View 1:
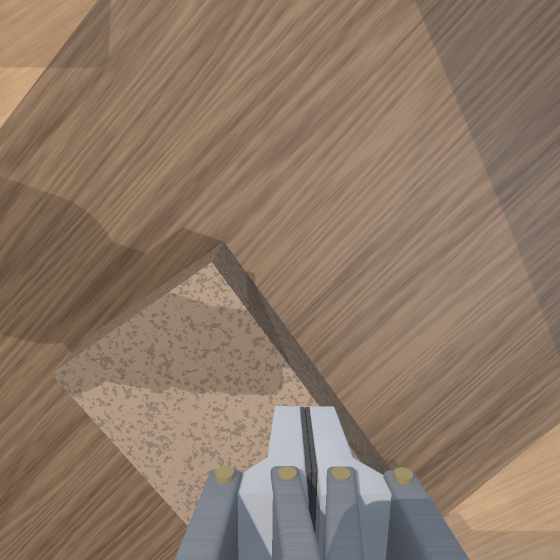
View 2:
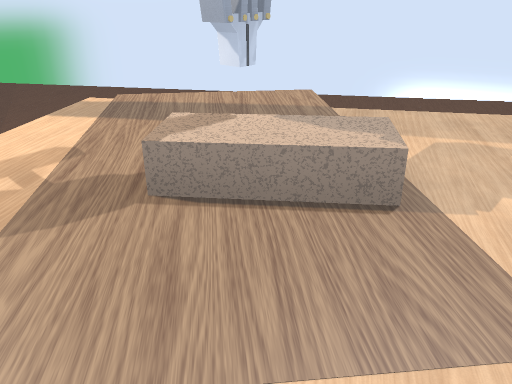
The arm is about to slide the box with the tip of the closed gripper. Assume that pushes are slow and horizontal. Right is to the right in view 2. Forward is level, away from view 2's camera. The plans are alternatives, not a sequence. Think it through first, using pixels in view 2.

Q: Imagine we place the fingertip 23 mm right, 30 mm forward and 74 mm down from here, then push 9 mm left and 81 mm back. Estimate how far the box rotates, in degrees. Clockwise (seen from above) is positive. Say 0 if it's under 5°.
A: Center of mass: [274, 154]
Path: [264, 139] to [255, 170]
Looking along the push, its line passes 15 mm right of the center of mass.
Pushing on the right turns it counterclockwise.
Answer: -34

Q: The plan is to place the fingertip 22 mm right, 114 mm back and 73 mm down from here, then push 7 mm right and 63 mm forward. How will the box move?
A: Center of mass: [274, 154]
Path: [267, 204] to [273, 169]
The line of the push goes through the center of mass.
That leaves almost no lever to turn it.
Answer: It slides along with almost no turn.
